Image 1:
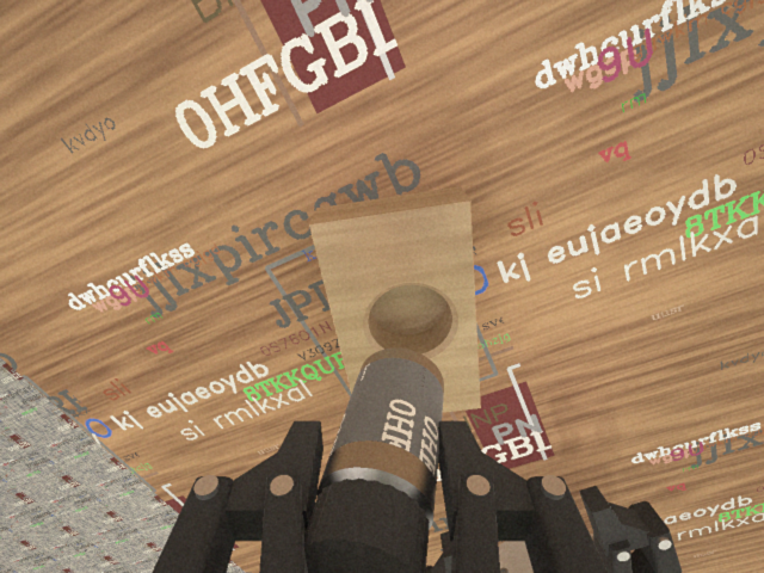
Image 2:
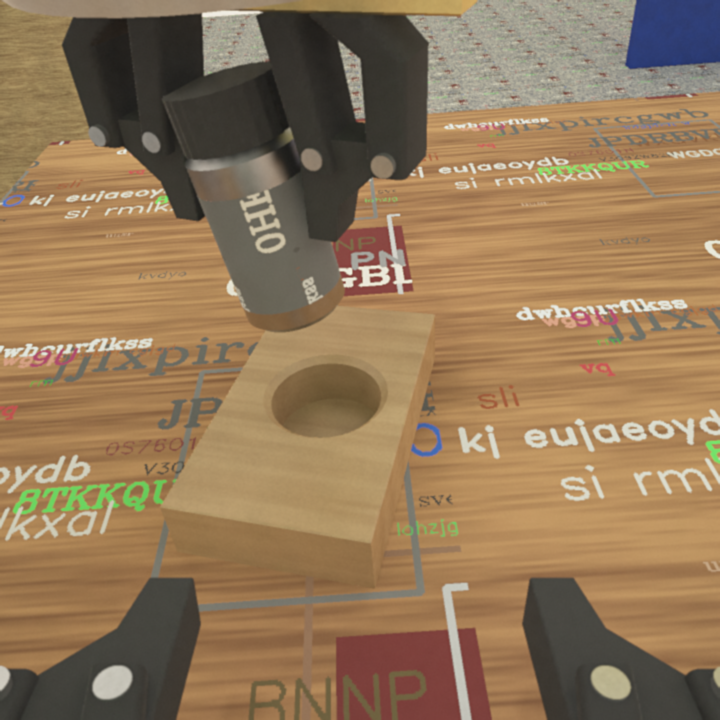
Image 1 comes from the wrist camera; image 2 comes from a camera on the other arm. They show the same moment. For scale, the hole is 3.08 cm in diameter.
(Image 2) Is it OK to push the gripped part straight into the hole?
No. Swing the gripped part's back end 10 degrees to the right and 5 degrees toward the viewer, pivoting on its leading end. Shift the gripped part 4 mm to the right. Then slide it straight in.
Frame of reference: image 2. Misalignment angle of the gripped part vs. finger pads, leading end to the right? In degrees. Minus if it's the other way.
11
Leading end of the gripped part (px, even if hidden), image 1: (402, 378)
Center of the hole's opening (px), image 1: (410, 324)
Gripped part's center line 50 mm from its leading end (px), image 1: (365, 546)
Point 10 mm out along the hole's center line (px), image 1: (412, 341)
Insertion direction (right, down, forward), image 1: [0.00, -0.48, 0.88]
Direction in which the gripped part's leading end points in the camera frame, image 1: [0.19, -0.48, 0.86]
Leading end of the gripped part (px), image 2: (297, 308)
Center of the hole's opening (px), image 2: (325, 393)
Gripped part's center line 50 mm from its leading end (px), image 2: (228, 109)
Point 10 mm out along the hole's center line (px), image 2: (321, 365)
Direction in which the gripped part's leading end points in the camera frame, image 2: [0.24, 0.80, 0.56]
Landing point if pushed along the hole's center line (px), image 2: (310, 391)
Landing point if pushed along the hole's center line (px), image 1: (398, 326)
